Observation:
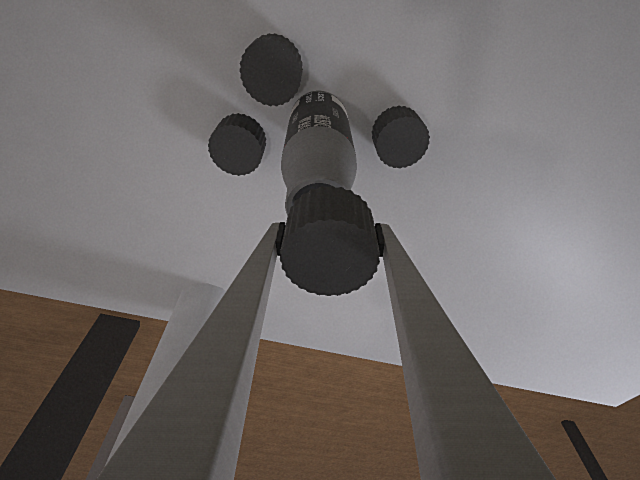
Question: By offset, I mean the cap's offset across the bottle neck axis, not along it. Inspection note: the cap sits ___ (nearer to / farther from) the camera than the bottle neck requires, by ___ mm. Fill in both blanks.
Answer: Farther from, 1.9 mm
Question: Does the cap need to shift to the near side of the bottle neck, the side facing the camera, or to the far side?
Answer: near
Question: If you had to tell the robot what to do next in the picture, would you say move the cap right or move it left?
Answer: I'd say move it left.
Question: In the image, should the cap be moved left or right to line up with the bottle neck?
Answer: Left
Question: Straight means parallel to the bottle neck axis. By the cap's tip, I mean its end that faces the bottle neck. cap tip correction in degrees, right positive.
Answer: -2
